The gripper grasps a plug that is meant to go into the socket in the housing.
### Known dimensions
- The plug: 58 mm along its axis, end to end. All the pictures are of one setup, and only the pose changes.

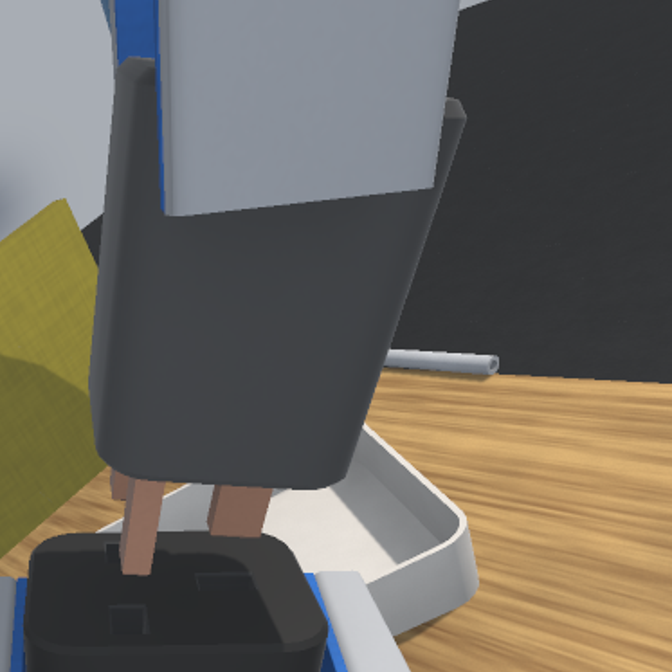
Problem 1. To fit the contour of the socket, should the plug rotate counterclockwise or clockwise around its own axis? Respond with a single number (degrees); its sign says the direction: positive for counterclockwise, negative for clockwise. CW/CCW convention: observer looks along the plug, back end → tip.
-2

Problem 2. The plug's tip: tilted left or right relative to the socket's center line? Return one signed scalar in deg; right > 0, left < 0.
-6

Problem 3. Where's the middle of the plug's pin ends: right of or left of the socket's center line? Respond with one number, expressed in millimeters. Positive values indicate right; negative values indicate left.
0.2

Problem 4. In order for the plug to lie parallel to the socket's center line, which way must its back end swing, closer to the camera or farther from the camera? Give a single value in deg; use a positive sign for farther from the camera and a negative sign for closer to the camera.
4
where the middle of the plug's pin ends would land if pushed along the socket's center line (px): (182, 581)

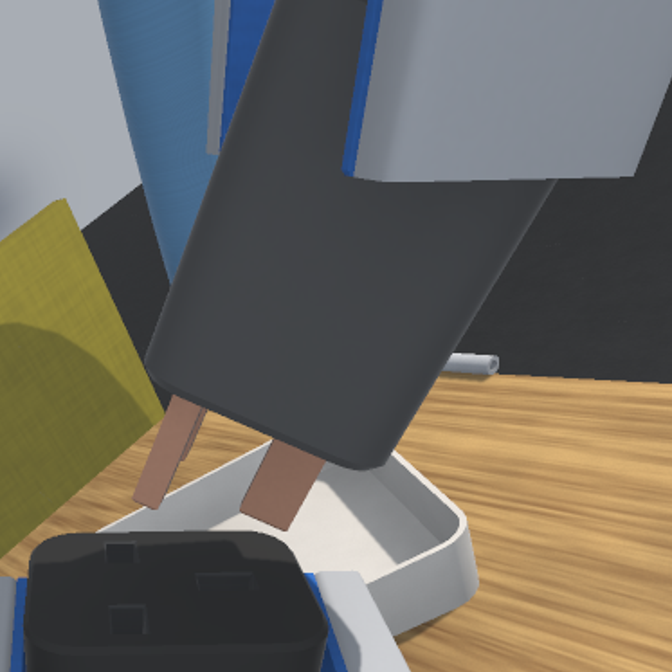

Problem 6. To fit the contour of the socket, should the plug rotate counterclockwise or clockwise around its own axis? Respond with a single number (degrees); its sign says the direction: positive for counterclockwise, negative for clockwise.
17

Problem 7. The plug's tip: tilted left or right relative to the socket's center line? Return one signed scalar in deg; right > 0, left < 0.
-19

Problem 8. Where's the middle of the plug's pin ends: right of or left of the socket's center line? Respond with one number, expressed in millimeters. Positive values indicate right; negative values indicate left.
4.7
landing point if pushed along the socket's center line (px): (210, 581)
